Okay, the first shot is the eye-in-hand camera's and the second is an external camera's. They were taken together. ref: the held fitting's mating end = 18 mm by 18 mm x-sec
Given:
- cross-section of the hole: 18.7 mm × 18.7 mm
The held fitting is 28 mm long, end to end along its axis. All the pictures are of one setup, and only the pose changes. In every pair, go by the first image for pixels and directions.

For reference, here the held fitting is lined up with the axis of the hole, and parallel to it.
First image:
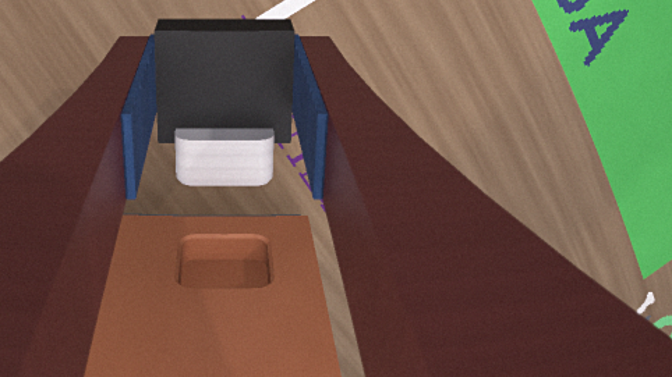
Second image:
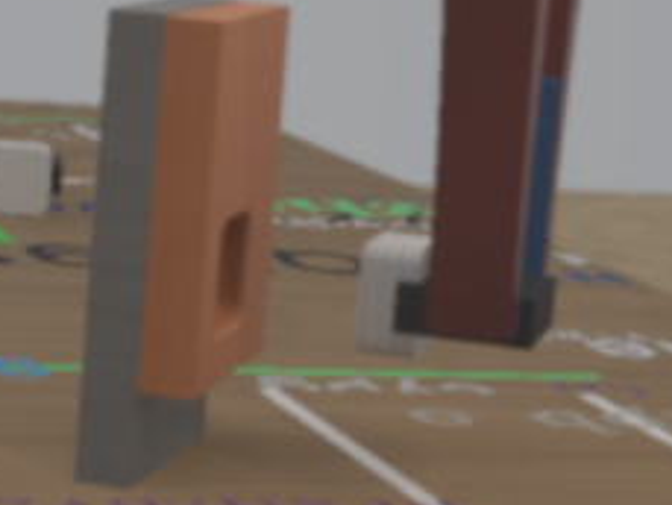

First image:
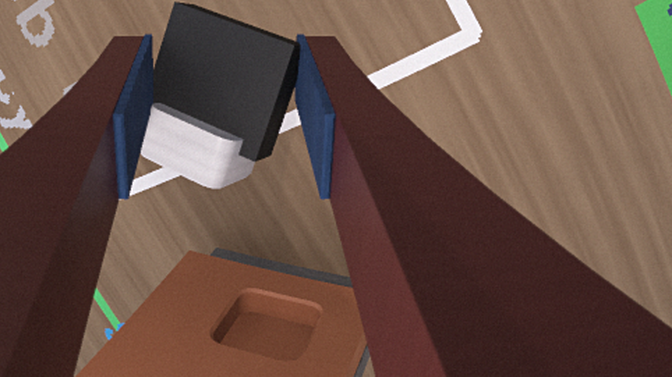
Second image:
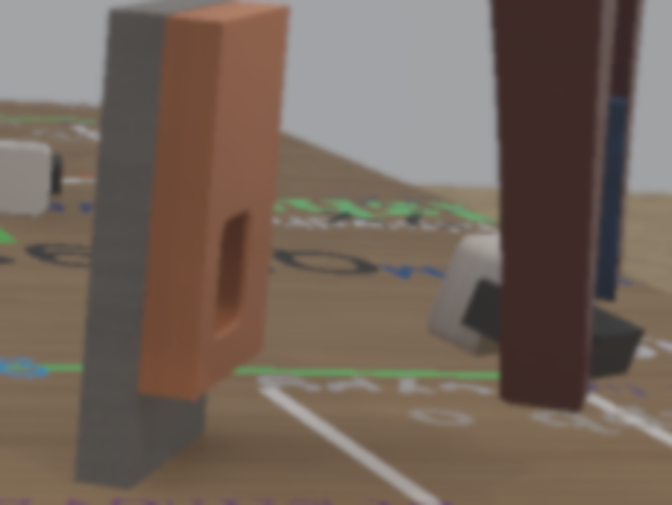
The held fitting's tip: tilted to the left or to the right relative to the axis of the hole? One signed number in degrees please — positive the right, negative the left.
-18
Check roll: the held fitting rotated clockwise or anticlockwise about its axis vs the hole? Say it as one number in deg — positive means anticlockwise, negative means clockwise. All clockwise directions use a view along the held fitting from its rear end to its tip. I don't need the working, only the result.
-4
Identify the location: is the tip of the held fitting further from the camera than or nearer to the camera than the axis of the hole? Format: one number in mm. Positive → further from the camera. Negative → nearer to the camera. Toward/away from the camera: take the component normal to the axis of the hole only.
5
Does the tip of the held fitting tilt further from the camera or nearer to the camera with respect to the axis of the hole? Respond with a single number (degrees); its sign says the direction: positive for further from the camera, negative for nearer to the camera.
-10
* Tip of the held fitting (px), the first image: x=195, y=164
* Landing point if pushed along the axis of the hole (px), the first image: x=199, y=306

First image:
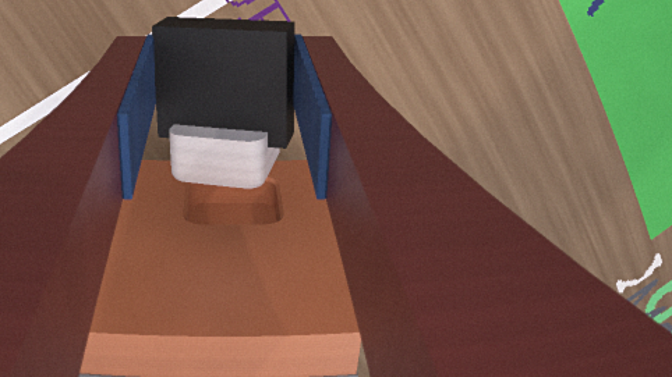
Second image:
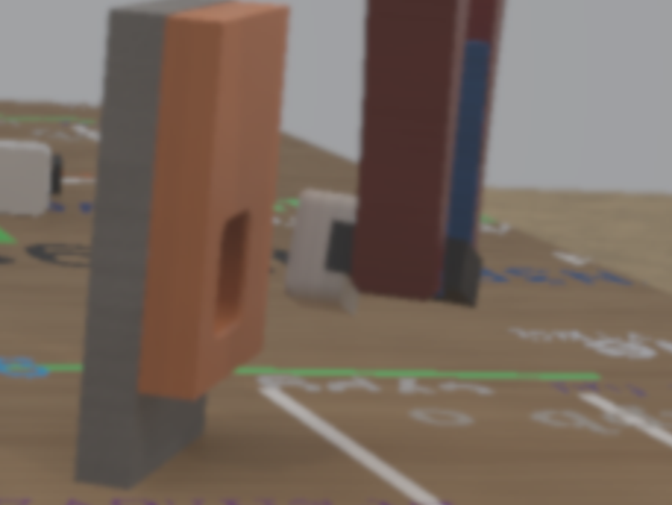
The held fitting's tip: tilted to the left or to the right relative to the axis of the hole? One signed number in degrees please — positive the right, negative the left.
1
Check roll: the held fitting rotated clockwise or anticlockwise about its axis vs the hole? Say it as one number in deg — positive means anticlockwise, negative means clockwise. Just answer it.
-16
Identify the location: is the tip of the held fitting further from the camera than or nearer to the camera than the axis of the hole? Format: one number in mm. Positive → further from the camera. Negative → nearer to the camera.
-5
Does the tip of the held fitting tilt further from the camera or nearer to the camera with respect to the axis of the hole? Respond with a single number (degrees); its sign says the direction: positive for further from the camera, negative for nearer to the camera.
-2
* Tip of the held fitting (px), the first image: x=227, y=165
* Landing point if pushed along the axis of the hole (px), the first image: x=227, y=212

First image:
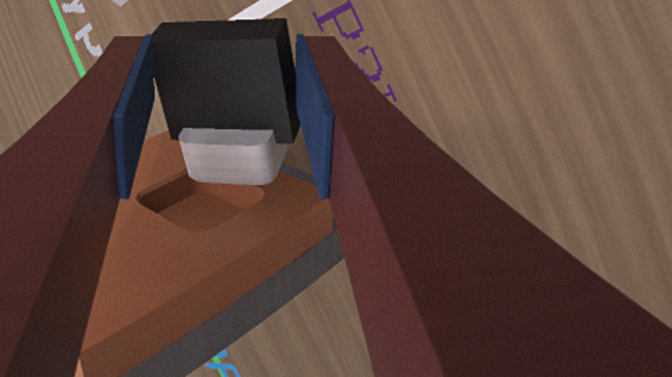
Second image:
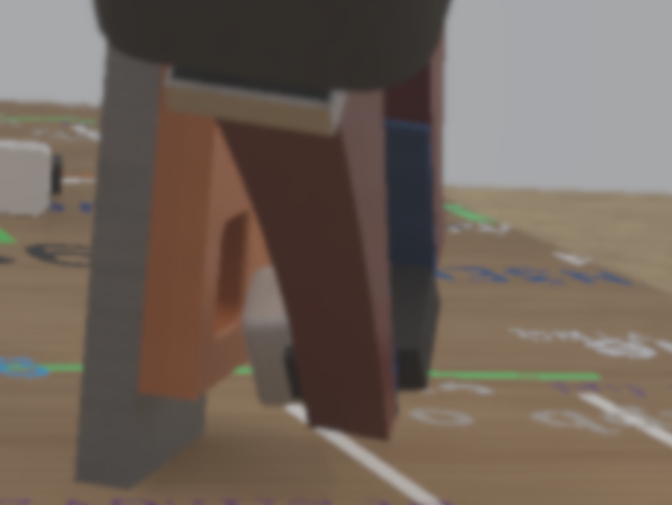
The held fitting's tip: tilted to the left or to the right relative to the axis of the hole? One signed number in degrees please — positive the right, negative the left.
9
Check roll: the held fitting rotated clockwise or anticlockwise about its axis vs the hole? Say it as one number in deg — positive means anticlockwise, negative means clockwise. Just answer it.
25
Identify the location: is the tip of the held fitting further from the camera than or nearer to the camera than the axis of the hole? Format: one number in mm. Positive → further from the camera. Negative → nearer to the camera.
5
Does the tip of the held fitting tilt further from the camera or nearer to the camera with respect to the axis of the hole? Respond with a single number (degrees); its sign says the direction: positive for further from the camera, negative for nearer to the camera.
7
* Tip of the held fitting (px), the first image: x=242, y=156
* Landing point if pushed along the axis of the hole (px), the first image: x=243, y=181

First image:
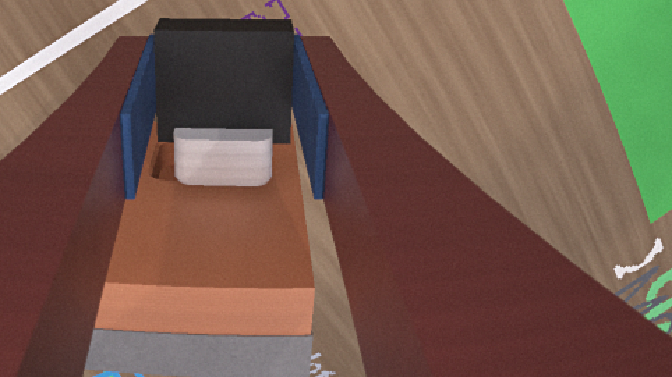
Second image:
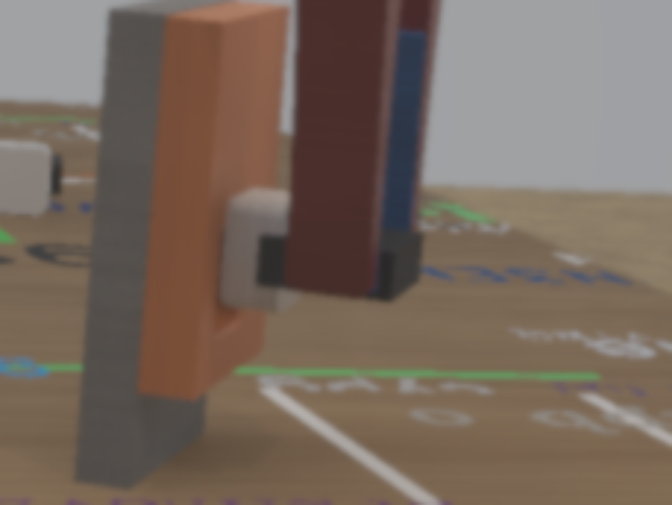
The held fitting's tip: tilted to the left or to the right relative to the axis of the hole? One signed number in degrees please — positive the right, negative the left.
0
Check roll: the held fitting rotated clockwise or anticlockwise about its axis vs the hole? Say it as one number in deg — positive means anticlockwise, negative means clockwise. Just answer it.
0
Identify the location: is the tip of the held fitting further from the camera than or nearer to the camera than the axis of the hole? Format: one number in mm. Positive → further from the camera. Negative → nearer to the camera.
-6
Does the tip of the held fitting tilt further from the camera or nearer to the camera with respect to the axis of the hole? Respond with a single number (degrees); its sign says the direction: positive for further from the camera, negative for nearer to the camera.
0
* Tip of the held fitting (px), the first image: x=224, y=164
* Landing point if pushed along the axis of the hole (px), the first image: x=224, y=170
